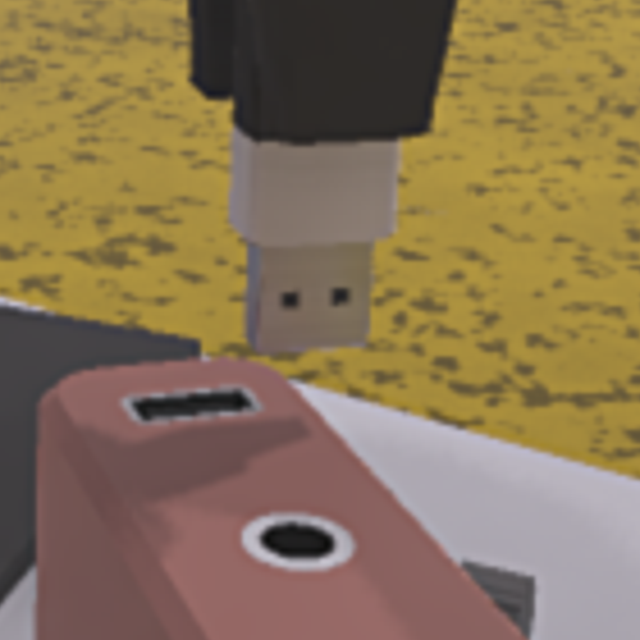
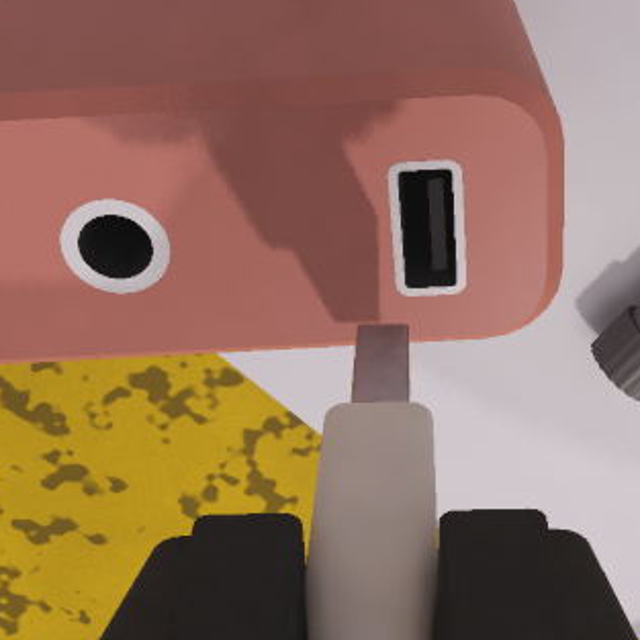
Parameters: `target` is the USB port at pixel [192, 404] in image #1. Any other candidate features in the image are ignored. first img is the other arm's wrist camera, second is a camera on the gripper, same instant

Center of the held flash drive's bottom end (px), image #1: [305, 342]
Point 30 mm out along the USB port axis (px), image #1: [201, 127]
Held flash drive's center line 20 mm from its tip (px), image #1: [314, 155]
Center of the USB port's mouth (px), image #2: [428, 230]
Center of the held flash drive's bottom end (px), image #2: [384, 378]
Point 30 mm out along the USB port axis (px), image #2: [437, 468]
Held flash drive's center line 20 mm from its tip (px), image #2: [377, 564]
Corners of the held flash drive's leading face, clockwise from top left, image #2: [356, 322], [408, 322], [410, 430], [361, 431]
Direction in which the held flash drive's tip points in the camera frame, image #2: [-0.02, -0.42, 0.91]
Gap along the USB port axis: 7.9 mm
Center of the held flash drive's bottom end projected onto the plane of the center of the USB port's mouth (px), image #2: [386, 326]
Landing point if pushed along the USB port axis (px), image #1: [302, 413]
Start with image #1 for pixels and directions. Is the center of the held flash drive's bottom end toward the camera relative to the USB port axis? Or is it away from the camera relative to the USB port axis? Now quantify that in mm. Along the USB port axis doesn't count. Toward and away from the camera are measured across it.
Toward, 0.4 mm
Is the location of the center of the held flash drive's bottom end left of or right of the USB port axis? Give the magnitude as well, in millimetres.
Right, 11.3 mm
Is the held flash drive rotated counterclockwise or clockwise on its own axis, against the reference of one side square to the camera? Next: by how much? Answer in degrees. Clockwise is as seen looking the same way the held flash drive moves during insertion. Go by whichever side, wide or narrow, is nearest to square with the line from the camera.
Counterclockwise, 21°
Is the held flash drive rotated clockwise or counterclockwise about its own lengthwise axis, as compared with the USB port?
Clockwise
